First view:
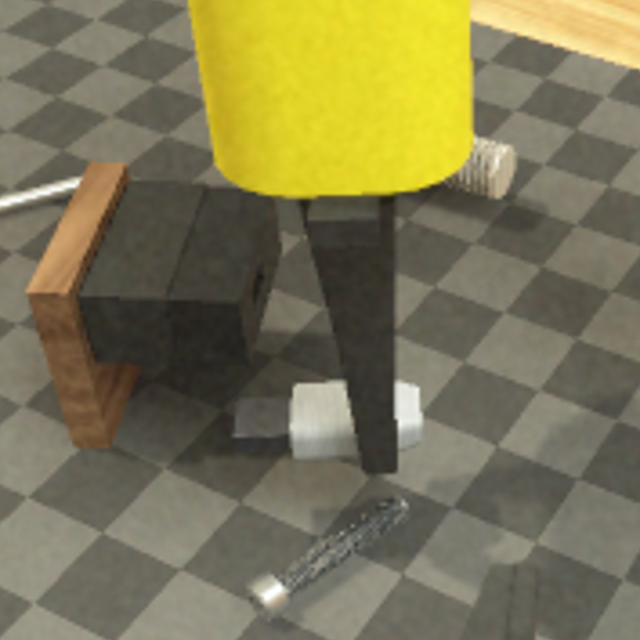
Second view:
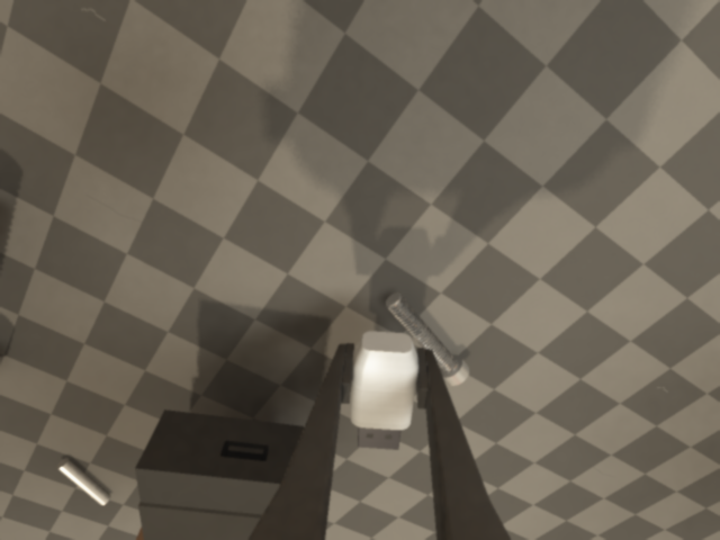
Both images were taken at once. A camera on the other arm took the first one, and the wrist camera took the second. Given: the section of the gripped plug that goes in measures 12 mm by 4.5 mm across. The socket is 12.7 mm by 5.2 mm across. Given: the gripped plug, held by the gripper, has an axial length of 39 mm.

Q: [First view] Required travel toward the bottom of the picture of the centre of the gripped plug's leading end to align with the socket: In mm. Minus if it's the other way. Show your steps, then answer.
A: Tip at (236,425), socket at (256,287)
Gap along the axis ≈ 2.1 mm
Pushed straight in, it lands at (226,424)
Its miss has a component of 138.2 px toward the bottom of the picture
Scale that way ≈ 4.56 px/mm
Offset = 138.2 / 4.56 = 30.3 mm
Answer: -30.3
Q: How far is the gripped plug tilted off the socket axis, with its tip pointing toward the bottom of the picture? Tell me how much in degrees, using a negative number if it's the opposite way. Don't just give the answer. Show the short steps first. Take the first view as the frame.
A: Tip at (236,425)
30 mm back along its center line: (379,417)
If it were straight, that would be at (378,431)
The difference has a component of 13.3 px toward the top of the picture
At about 4.73 px/mm, that's 13.3 / 4.73 = 2.8 mm
Its rear end leans asin(2.8 / 30) = 5° that way, so its tip points toward the bottom of the picture
Answer: +5
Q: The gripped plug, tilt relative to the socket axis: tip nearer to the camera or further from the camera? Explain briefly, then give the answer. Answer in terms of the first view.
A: If it were straight, the gripped plug would be seen about 77° from end-on
It's seen about 82° from end-on
Its rear end leans 82 - 77 = 5° further from the camera, so its tip points nearer to the camera
Answer: Nearer
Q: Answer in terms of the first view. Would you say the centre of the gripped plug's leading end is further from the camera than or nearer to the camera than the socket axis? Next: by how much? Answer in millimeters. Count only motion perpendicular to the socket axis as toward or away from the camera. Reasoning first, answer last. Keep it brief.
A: The first view: tip at (236,425), socket at (256,287)
The second view: tip at (378,442), socket at (245,450)
Let g be the gap along the axis, d the offset away from the first view's camera, and s the offset downward in the first view
s ≈ 30.3 mm
In the first view it looks -3.2 mm out along the axis: 0.98 g + 0.22 d - 0.01 s = -3.2
In the second view it looks 37.7 mm across the axis (right is positive): -0.57 d + 0.82 s = 37.7
Solving: g = 2.1 mm, d = -22.6 mm
Answer: Nearer, 22.6 mm
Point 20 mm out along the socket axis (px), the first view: (344,291)
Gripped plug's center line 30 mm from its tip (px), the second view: (384,367)
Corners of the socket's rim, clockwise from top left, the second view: (224,440), (270,445), (266,461), (219,456)
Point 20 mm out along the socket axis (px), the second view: (247,401)
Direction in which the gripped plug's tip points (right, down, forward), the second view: [-0.04, 0.85, 0.52]
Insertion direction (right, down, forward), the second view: [-0.17, 0.84, 0.51]
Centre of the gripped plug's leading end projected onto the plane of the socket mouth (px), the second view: (376,446)
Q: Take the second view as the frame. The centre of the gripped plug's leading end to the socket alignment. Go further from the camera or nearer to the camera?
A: Nearer
